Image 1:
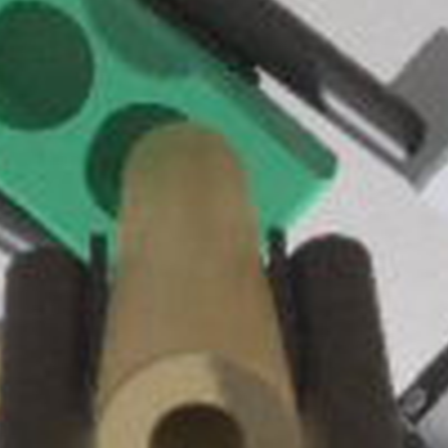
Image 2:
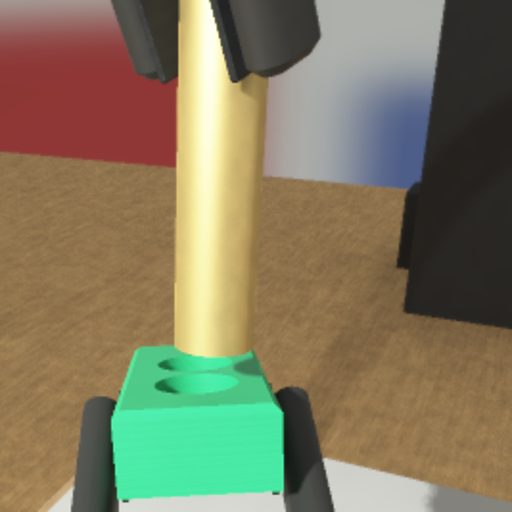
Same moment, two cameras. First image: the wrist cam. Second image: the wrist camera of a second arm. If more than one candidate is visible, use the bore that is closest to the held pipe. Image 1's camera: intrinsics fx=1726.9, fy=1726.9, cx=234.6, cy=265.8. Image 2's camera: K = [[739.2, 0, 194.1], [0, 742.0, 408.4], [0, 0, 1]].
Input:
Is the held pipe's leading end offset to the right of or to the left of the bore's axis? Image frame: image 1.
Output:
Right

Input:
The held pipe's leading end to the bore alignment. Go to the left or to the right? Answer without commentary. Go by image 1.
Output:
Left

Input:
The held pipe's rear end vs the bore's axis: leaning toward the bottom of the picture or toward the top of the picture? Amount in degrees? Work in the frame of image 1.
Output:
1° down

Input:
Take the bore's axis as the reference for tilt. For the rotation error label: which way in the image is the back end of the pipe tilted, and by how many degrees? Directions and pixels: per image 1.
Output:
Right, 7°

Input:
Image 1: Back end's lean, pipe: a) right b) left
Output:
a

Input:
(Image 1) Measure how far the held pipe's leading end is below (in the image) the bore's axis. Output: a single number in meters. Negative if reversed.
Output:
0.0001
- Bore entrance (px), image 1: (147, 167)
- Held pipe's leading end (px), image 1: (184, 181)
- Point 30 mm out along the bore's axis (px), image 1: (110, 216)
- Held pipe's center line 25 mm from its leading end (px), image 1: (187, 228)
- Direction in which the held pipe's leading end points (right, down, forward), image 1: [-0.04, -0.26, 0.97]
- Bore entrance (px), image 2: (196, 383)
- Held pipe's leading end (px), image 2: (213, 345)
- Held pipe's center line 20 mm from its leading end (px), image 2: (217, 238)
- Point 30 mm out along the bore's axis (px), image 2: (188, 229)
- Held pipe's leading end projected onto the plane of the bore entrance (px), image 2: (215, 387)
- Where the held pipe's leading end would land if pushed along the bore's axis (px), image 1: (192, 169)
